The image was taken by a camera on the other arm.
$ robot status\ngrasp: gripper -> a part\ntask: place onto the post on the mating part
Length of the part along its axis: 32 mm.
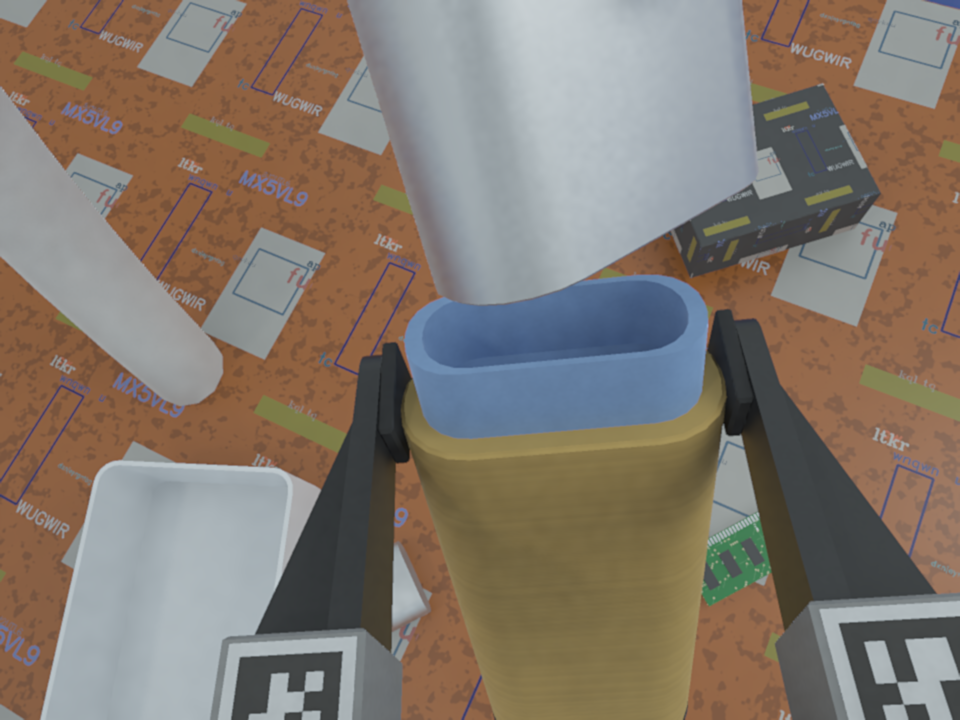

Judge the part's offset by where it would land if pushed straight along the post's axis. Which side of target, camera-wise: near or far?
Near.
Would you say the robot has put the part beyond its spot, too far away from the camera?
No
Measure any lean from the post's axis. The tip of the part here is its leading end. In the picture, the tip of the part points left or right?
right
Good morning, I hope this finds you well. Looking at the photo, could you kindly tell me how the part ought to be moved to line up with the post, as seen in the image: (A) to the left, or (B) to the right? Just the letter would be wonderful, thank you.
A
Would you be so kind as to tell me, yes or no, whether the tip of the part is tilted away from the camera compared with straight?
No
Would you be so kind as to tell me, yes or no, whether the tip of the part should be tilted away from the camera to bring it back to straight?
Yes
